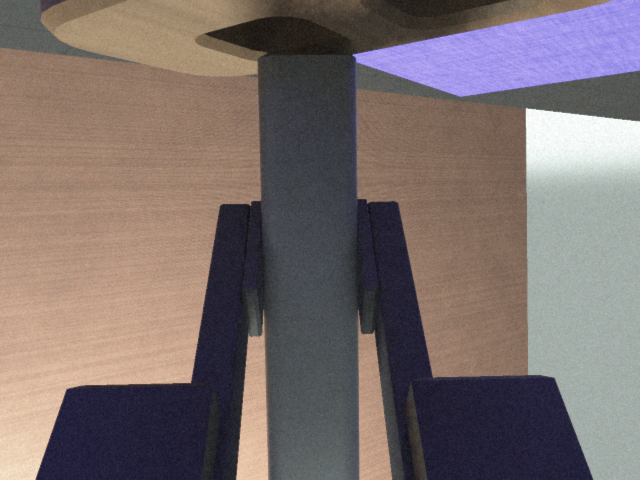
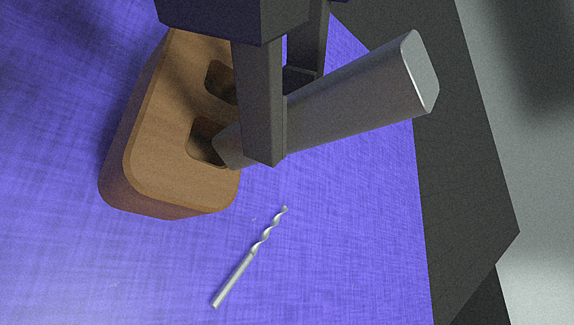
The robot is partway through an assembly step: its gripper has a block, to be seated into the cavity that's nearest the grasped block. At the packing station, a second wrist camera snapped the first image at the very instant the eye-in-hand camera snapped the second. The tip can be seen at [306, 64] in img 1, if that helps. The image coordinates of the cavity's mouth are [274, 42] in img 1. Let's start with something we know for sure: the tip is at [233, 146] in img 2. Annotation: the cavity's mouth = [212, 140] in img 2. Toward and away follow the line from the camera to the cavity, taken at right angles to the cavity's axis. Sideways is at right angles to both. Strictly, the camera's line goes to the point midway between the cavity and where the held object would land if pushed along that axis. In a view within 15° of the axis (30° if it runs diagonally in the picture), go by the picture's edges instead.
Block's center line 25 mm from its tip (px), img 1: [309, 225]
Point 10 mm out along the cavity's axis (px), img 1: [277, 113]
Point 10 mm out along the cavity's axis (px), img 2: [227, 132]
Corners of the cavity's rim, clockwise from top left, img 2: [197, 111], [235, 130], [227, 168], [185, 152]
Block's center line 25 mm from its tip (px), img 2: [278, 128]
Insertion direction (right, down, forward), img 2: [-0.67, 0.22, 0.71]
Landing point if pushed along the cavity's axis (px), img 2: [231, 148]
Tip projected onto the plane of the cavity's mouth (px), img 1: [306, 53]

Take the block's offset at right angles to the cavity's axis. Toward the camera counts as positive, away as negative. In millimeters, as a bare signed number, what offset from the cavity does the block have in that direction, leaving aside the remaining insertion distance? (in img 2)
-5.5

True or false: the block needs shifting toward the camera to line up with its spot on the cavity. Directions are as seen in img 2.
True

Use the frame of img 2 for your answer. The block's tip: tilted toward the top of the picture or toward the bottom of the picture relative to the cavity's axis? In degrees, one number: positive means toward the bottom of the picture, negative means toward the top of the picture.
-2

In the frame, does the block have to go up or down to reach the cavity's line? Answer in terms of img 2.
It has to go up in the frame.

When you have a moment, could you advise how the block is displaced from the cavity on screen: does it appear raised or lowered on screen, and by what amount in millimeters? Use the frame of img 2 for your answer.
Lowered, 5.6 mm

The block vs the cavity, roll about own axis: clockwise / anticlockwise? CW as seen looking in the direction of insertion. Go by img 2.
Clockwise

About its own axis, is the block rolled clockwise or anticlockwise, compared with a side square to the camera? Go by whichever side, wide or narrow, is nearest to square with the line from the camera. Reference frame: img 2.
Anticlockwise

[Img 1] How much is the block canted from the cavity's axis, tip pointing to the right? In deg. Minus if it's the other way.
+1

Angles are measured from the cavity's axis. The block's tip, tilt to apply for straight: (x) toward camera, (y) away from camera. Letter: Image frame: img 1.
y

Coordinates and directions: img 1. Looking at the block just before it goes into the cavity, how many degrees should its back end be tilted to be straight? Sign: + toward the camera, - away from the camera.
+2°

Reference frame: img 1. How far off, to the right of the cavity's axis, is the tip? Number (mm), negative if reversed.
+4.7

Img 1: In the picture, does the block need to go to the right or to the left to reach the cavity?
It needs to go to the left.
